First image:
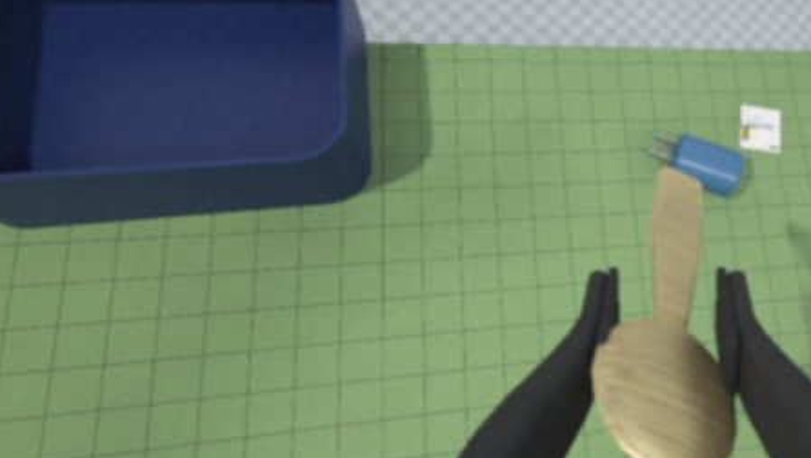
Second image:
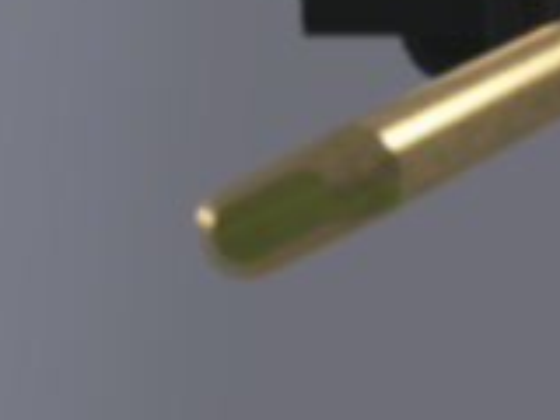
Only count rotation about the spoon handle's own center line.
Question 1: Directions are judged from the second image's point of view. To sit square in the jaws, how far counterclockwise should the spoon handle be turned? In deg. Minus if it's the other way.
-25
